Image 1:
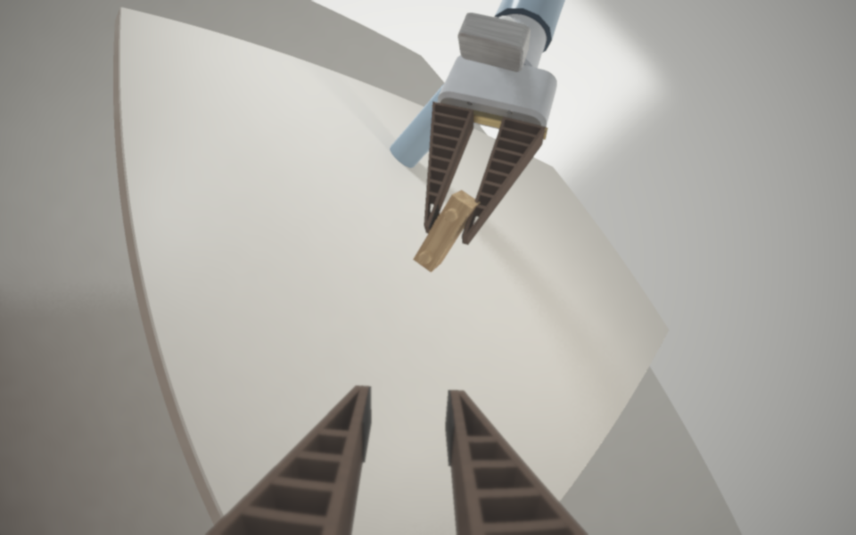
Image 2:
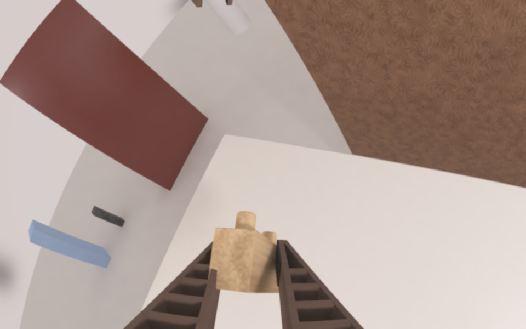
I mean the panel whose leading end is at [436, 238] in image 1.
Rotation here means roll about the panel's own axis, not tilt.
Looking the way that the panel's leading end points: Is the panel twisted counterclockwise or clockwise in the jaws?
Counterclockwise
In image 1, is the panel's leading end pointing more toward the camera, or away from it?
Toward
